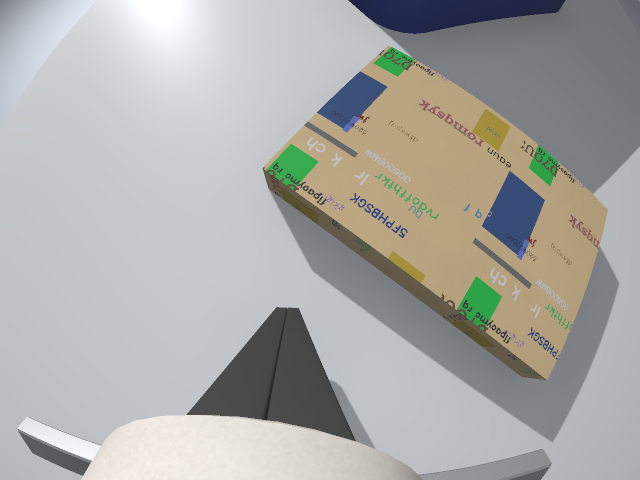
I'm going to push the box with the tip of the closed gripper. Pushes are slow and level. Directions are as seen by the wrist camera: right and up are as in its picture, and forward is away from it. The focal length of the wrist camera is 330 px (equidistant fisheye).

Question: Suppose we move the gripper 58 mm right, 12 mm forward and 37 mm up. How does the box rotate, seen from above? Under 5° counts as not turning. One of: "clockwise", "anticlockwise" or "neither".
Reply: neither
